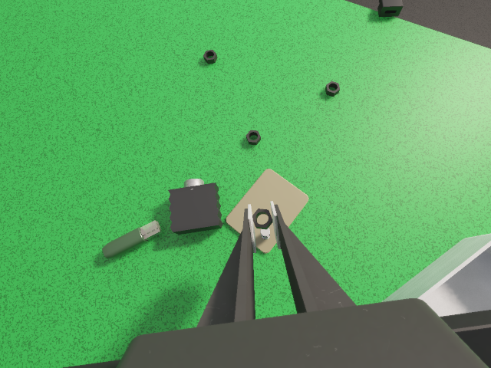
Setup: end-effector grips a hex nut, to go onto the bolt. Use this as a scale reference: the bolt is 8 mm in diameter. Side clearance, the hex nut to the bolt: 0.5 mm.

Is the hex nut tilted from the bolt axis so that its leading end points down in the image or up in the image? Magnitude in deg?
Unclear from this view: probably between 6 degrees up and 22 degrees down. A closer look or another angle would help.

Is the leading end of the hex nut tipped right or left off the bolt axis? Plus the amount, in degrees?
Hard to tell from this view: somewhere between 2 degrees right and 30 degrees right. A closer look or another angle would help.

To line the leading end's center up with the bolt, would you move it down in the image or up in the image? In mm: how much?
4 mm down

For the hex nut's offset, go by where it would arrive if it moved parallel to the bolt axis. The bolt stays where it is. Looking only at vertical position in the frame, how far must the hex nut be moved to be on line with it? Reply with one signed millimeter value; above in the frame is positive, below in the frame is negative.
-4 mm
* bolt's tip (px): (265, 231)
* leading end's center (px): (263, 220)
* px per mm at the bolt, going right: 1.2
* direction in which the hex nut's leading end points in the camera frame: [0.15, 0.33, 0.93]
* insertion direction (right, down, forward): [0.05, 0.29, 0.96]
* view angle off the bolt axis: 8 degrees

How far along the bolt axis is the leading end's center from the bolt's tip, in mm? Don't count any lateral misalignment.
Unclear when looking along the axis: about 21 to 45 mm. A look from the side would help.
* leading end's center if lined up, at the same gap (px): (264, 225)
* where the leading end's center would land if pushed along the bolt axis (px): (264, 226)
